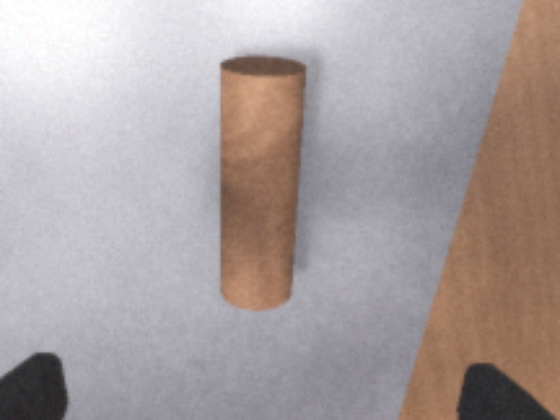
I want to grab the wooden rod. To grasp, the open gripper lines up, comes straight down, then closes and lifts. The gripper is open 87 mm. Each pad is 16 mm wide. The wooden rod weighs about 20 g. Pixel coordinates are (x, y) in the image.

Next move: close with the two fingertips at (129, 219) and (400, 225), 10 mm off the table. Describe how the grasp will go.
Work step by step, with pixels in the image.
Way in: clear.
The fingers overlap it by 14 mm from their tips.
Width at the pads: 23 mm
Once gripped, the pads press on it head-on.
Weight: about 20 g
Center of mass: (259, 188), 12 mm horizontally from the middle of where it's gripped
The pads can hold that.
Answer: It's held firmly, and lifts cleanly.
